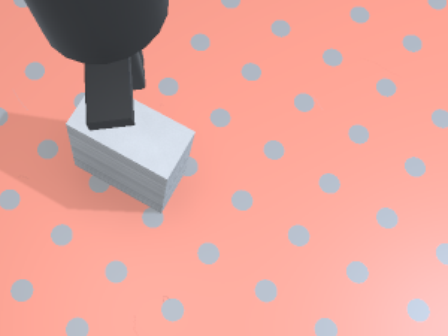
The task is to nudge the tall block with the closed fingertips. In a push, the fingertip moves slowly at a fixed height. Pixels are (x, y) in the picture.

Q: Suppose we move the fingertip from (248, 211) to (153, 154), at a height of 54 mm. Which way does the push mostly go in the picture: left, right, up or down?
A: left

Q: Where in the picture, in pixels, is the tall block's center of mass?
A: (130, 149)

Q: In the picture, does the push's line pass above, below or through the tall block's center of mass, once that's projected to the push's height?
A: Through it

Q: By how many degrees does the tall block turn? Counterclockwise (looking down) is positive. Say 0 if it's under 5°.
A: 0
